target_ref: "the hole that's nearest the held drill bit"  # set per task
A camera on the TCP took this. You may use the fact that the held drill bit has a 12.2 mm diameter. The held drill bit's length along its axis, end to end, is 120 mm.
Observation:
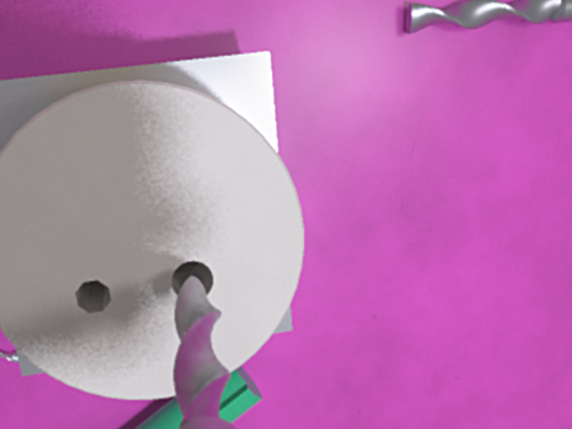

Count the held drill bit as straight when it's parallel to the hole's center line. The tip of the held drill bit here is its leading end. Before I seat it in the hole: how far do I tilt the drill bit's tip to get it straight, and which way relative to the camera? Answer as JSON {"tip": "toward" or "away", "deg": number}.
{"tip": "away", "deg": 2}
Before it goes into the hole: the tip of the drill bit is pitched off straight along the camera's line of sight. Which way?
Toward the lens
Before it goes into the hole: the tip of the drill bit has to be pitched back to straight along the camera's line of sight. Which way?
Away from the lens
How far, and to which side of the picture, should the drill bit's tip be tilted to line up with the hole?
6° to the left
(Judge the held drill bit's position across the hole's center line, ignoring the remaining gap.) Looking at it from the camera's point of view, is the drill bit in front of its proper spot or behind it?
behind
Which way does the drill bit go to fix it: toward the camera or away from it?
Toward the camera, 1 mm.
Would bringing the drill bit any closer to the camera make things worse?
No
